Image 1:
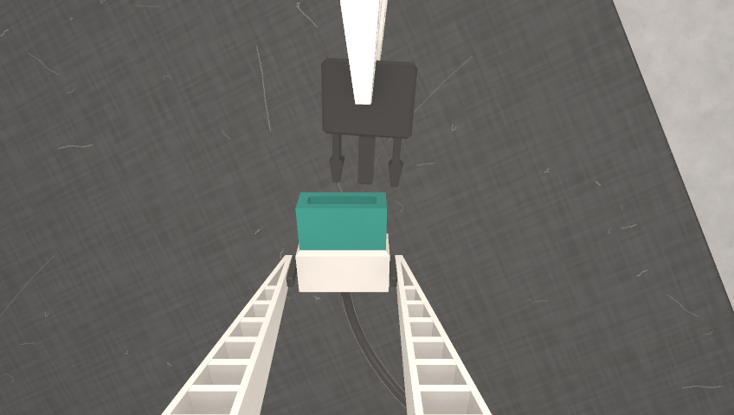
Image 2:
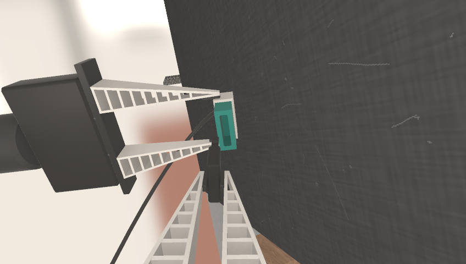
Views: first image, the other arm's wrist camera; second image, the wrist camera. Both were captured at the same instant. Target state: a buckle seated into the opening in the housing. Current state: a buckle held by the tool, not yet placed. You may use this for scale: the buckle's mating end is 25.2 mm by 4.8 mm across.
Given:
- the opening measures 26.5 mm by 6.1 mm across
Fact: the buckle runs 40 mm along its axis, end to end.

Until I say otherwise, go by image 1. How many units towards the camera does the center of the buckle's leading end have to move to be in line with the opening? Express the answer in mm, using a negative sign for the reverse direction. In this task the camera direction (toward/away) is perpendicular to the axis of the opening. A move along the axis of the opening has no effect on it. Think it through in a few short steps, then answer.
Image 1: tip at (365, 181), opening at (342, 200)
Image 2: tip at (215, 150), opening at (225, 131)
Let g be the gap along the axis, d the offset away from image 1's camera, and s the offset to the right in image 1
s ≈ 8.6 mm
In image 1 it looks 6.1 mm out along the axis: 0.88 g + 0.47 d - 0.01 s = 6.1
In image 2 it looks -6.9 mm across the axis (right is positive): 0.98 d + 0.19 s = -6.9
Solving: g = 11.7 mm, d = -8.7 mm
Answer: -8.7
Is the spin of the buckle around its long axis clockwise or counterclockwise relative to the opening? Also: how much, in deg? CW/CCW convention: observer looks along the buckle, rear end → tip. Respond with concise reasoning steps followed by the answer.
Across its tip, its midline runs from (333, 179) to (398, 184)
Matched to the opening, that would run from (333, 181) to (398, 182)
So it's rolled about 7° clockwise
Answer: clockwise, 7°
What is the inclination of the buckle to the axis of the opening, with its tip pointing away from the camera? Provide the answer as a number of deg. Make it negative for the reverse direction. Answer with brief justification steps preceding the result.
Tip at (365, 181)
20 mm back along its center line: (367, 126)
If it were straight, that would be at (365, 126)
The difference has a component of 0.2 px farther from the camera
At about 0.96 px/mm, that's 0.2 / 0.96 = 0.2 mm
Its rear end leans asin(0.2 / 20) = 1° that way, so its tip points closer to the camera
Answer: -1
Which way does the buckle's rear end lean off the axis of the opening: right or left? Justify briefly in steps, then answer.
Tip at (365, 181)
20 mm back along its center line: (367, 126)
If it were straight, that would be at (365, 126)
The difference has a component of 2.0 px right
At about 3.07 px/mm, that's 2.0 / 3.07 = 0.7 mm
Its rear end leans asin(0.7 / 20) = 2° that way, so its tip points left
Answer: right
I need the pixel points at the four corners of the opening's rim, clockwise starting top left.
(308, 196), (376, 196), (377, 203), (306, 203)
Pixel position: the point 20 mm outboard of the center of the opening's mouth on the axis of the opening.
(340, 150)
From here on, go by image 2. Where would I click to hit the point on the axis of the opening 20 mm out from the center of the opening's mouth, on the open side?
(225, 143)
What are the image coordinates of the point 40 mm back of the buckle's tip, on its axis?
(213, 185)
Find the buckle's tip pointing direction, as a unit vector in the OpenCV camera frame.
[-0.03, -0.47, 0.88]
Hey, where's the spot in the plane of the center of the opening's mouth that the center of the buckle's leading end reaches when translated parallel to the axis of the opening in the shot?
(216, 142)
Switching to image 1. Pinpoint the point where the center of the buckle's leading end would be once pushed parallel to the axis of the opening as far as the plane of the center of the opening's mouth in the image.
(365, 210)
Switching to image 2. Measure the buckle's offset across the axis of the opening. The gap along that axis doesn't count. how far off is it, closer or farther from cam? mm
farther, 10.3 mm
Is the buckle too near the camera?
No
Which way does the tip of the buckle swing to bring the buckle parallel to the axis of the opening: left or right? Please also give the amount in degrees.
right, 1°
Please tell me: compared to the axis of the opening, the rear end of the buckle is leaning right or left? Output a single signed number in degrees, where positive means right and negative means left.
1
